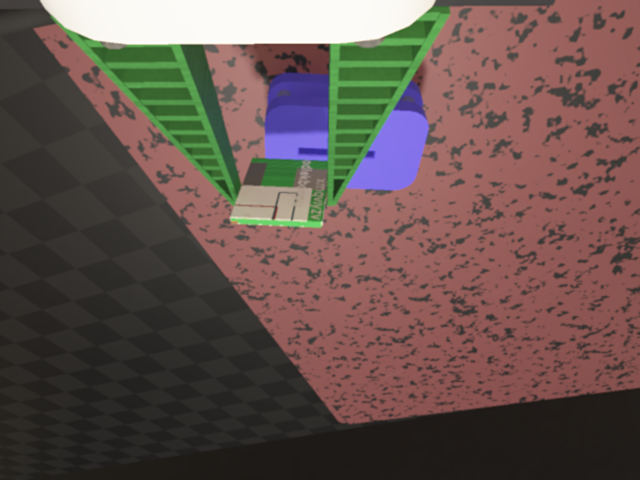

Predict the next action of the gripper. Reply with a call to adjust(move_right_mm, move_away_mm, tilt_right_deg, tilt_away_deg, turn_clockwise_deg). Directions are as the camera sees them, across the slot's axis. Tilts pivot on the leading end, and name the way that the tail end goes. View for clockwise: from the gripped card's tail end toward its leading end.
adjust(14.4, 4.0, 5, 11, 4)
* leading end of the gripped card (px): (291, 161)
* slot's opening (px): (336, 153)
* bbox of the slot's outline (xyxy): [298, 148, 374, 158]
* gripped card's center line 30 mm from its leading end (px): (277, 218)
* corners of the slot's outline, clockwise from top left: (299, 148), (374, 151), (373, 158), (298, 154)
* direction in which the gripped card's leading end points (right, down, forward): [0.08, -0.61, 0.79]

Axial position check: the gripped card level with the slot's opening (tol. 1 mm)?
no
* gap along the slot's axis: 9 mm
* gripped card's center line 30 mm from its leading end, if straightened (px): (287, 234)
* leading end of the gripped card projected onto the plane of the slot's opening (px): (292, 143)
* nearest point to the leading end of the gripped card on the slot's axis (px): (337, 172)
